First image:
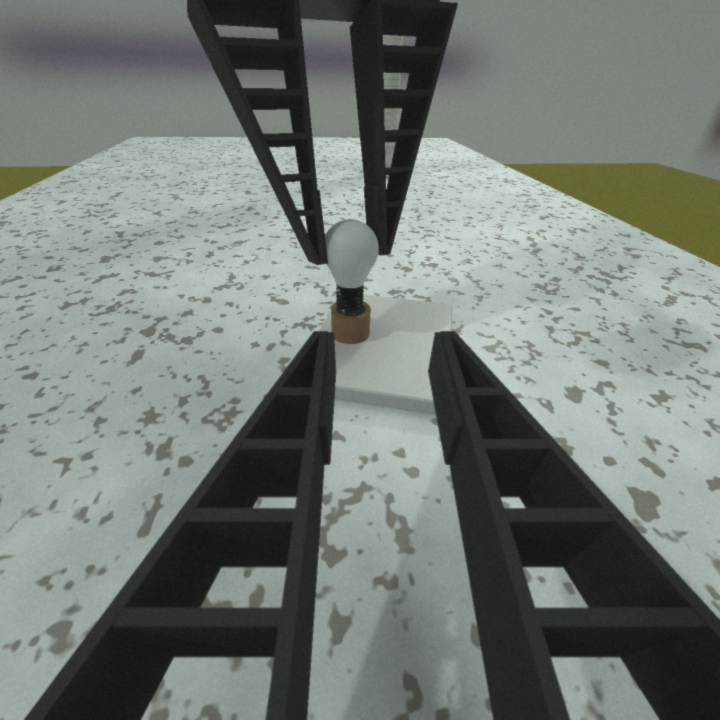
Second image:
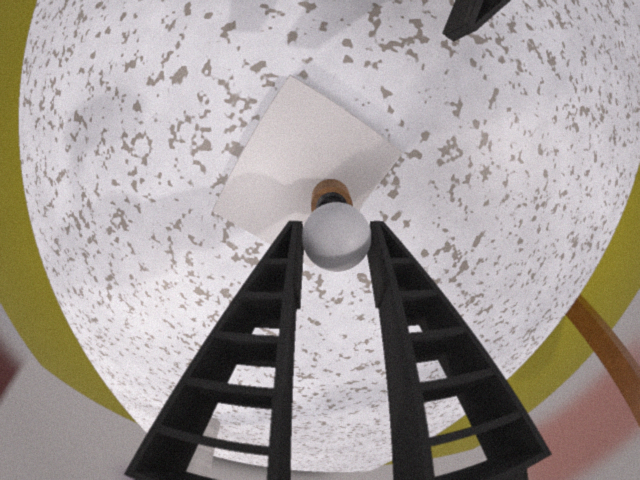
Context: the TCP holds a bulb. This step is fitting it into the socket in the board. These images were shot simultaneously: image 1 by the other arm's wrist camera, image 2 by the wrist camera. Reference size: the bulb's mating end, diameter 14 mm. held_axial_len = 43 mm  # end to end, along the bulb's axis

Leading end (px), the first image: (349, 306)
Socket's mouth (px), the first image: (350, 308)
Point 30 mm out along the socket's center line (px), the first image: (351, 252)
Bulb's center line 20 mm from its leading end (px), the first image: (350, 269)
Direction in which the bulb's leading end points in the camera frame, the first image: [-0.02, 0.79, 0.62]
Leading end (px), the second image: (332, 208)
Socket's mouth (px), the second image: (331, 206)
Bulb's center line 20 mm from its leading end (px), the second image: (335, 225)
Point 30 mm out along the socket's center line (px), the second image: (335, 235)
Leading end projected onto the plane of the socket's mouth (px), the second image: (332, 207)
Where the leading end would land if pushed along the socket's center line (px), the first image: (349, 308)
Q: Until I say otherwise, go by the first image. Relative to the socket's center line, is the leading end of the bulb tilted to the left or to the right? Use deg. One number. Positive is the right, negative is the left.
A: 0
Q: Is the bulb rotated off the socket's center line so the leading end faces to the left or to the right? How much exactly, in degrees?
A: 0°
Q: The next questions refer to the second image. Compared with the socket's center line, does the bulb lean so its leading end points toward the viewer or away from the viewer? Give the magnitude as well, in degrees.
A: 0°
